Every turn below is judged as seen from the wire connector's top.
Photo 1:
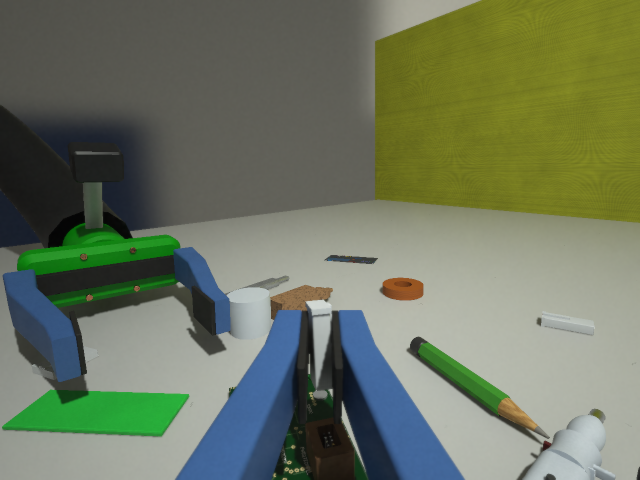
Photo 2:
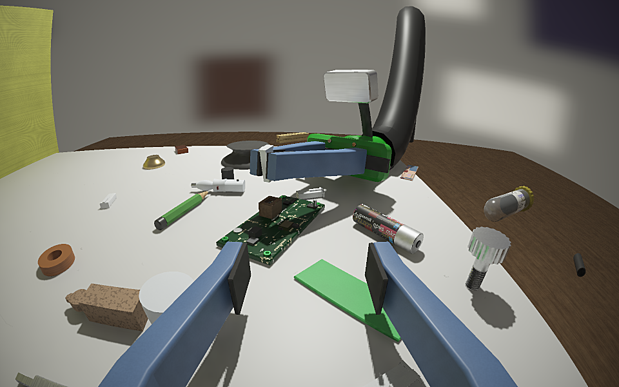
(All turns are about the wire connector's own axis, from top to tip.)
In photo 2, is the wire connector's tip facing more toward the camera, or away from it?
away

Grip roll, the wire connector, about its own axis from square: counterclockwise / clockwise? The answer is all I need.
counterclockwise
